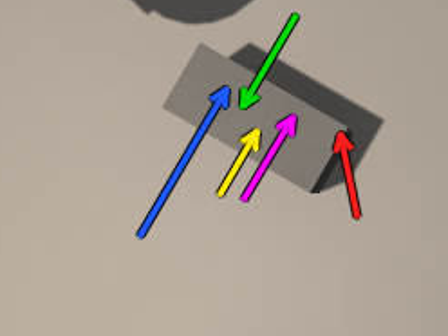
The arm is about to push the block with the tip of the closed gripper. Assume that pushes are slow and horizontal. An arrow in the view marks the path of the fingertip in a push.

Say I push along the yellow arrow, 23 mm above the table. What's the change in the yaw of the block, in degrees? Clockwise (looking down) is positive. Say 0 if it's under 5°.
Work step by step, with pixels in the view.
The push goes from [220, 193] to [256, 131].
In the view, it goes mostly up.
The center of mass is at [263, 122].
The push's line passes through the center of mass.
Pushing up, through the center of mass, slides it with almost no turn.
Answer: 0
